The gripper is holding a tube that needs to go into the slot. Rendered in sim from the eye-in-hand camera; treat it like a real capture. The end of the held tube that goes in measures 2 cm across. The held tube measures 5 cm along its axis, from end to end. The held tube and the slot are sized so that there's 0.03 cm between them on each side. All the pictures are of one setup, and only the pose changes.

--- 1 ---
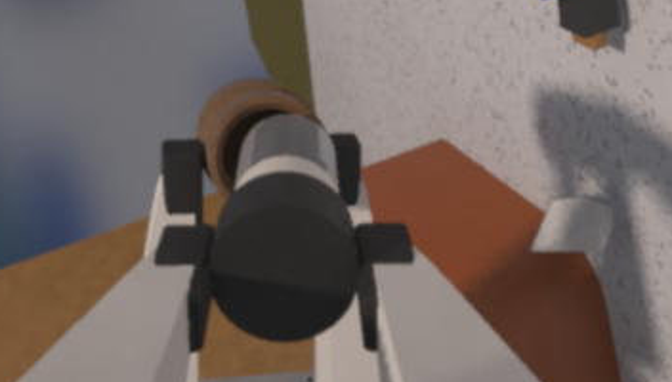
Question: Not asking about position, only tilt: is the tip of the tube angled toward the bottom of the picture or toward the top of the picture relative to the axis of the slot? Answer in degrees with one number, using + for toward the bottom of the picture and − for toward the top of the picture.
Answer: -14.2

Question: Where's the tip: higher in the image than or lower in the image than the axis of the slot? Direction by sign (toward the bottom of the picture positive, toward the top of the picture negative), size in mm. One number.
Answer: -0.3
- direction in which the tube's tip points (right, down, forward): [0.01, -0.23, 0.97]

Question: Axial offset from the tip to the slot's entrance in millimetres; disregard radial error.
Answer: Hard to tell from nearly end-on: probably 0 to 9 mm. A look from the side would settle it.

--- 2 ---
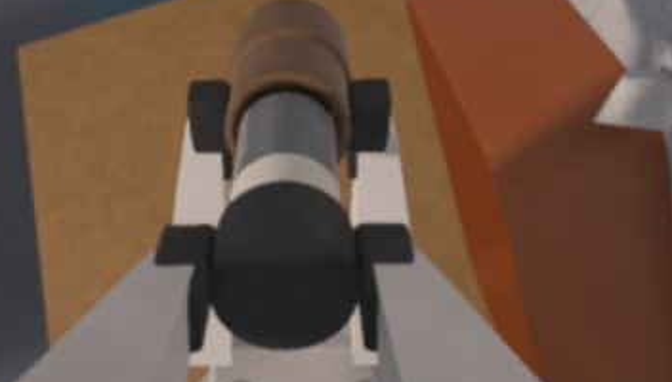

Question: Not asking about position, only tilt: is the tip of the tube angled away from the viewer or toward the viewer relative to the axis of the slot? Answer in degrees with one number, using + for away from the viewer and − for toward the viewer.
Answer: -5.6

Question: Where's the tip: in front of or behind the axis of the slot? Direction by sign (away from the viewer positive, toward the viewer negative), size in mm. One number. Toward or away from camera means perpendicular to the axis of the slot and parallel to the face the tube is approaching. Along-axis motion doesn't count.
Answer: -0.1
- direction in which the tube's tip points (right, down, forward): [0.00, -0.40, 0.92]
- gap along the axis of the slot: 1.0 mm

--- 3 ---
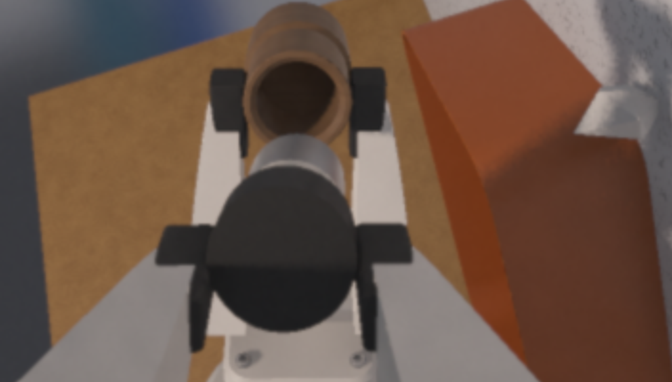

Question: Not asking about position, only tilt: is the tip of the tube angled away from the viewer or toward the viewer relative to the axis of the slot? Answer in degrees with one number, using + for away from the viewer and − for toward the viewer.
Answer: +8.5

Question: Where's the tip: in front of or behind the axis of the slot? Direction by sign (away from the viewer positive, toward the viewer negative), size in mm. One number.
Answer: +6.8
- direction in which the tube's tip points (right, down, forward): [0.05, -0.09, 0.99]
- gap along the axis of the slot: 30.8 mm

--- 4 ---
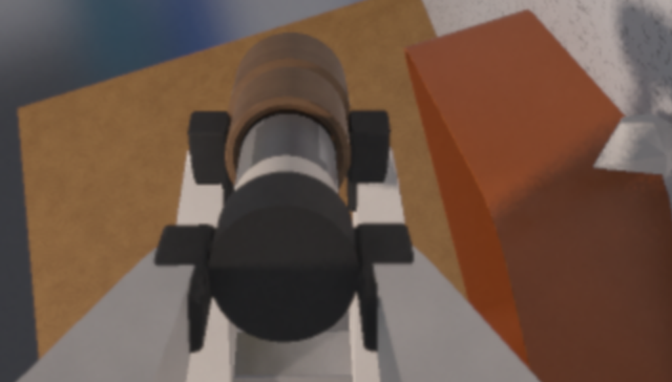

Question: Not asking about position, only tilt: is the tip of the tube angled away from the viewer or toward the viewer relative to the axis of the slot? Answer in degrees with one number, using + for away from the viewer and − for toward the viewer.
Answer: 0.0

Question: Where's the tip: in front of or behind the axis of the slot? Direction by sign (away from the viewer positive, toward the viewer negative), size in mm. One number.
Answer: 0.0
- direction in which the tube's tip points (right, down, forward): [0.01, -0.23, 0.97]
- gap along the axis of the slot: 0.1 mm

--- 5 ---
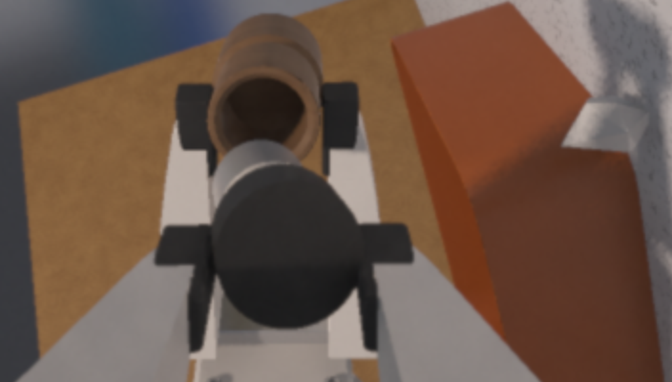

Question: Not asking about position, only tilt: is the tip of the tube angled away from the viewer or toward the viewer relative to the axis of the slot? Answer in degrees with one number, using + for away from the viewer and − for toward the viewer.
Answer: +11.7

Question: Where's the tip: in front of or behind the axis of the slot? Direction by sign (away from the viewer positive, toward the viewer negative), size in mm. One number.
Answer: +7.0
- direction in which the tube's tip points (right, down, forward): [-0.14, -0.05, 0.99]
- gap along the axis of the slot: 21.5 mm

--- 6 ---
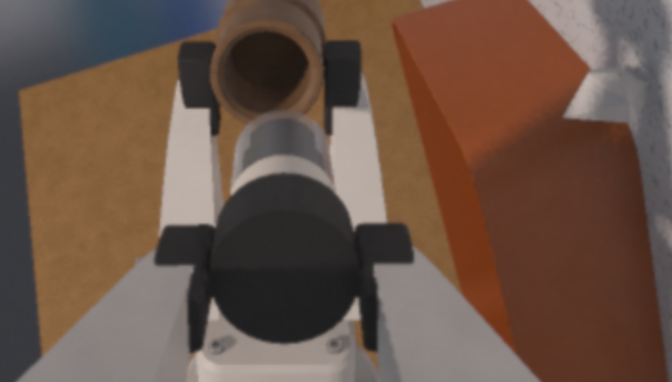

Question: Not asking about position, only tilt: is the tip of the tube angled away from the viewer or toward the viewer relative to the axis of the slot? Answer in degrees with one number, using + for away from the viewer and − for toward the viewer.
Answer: -1.7

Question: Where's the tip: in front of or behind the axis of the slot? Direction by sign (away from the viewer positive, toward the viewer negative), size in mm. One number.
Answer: +9.6
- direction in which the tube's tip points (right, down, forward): [-0.02, -0.26, 0.96]
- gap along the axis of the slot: 24.1 mm

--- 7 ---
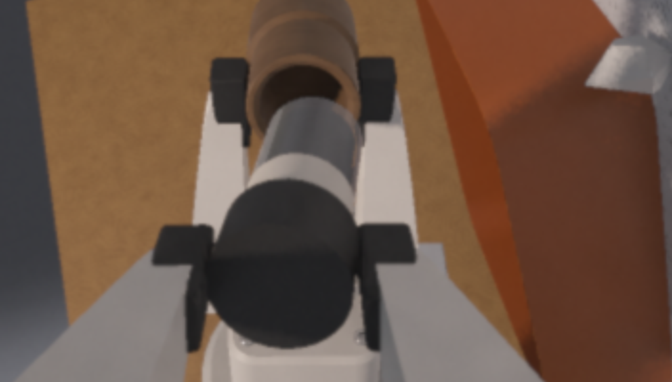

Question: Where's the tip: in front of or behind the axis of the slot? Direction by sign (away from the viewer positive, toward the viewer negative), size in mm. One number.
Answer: -3.2
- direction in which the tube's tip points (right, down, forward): [0.14, -0.37, 0.92]
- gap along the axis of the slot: 20.7 mm

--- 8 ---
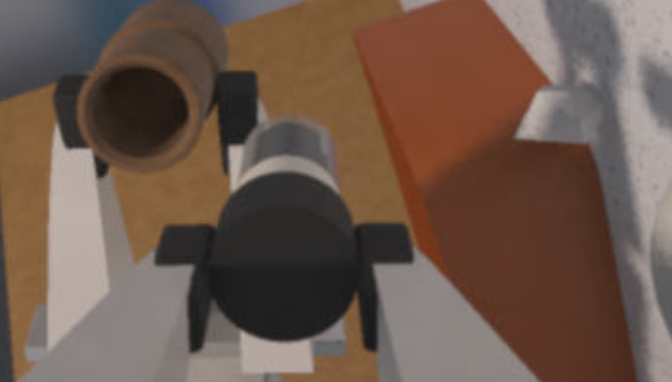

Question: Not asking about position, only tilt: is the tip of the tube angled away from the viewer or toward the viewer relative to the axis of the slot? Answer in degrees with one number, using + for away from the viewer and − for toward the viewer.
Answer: -0.1

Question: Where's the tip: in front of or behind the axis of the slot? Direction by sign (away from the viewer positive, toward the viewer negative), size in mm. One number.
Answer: +0.2
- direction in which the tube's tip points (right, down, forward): [0.01, -0.23, 0.97]
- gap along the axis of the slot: 0.9 mm
